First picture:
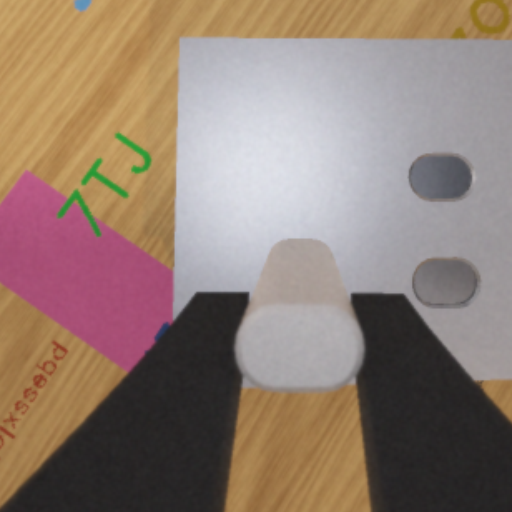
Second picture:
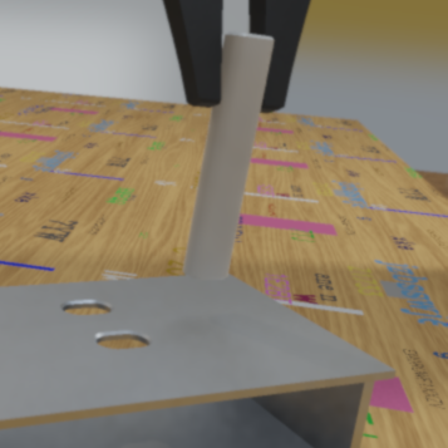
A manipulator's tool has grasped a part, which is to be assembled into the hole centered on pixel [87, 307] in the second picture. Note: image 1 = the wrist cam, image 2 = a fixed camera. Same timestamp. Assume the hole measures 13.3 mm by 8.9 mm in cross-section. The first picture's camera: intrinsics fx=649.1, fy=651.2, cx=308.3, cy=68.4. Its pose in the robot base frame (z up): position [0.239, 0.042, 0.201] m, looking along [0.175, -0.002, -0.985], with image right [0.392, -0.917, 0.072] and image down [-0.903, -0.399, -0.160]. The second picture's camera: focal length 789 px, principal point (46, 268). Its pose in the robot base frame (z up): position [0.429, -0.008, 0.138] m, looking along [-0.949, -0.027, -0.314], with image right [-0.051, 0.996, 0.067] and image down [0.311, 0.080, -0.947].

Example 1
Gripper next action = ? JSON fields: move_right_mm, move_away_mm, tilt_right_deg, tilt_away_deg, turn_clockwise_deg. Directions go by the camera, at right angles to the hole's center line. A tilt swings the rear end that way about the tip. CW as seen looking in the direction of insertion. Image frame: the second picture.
{"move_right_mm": -29.7, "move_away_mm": -9.9, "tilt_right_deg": -3, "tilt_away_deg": -2, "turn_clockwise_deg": -1}
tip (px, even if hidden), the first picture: (300, 260)
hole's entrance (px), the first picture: (446, 282)
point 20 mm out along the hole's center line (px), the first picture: (478, 301)
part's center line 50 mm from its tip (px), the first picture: (300, 320)
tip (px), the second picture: (204, 275)
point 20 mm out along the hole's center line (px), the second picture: (93, 234)
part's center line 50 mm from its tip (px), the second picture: (240, 84)
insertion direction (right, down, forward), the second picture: [-0.07, 0.95, 0.31]
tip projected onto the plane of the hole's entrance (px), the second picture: (200, 307)
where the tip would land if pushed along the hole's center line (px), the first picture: (298, 254)
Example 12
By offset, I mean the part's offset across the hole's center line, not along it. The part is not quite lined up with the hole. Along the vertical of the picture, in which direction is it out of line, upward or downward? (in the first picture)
Upward
